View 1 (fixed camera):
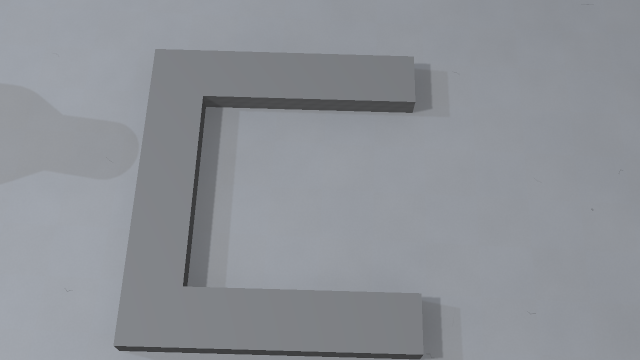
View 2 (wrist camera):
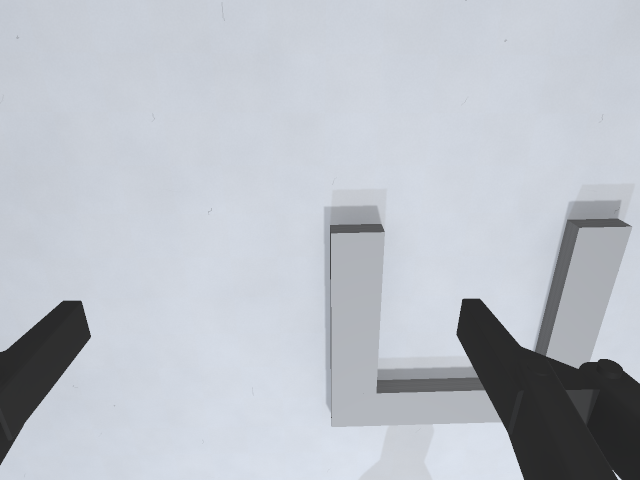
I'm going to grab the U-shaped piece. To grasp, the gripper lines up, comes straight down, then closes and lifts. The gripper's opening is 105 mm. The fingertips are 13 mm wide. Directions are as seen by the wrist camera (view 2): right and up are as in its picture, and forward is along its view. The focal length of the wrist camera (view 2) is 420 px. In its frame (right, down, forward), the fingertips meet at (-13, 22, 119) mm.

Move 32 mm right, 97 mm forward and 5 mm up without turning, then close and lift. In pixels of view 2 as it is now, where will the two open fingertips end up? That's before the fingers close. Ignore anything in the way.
(254, 273) and (459, 272)

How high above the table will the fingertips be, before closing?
18 mm

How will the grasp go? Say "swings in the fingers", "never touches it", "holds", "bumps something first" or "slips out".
never touches it
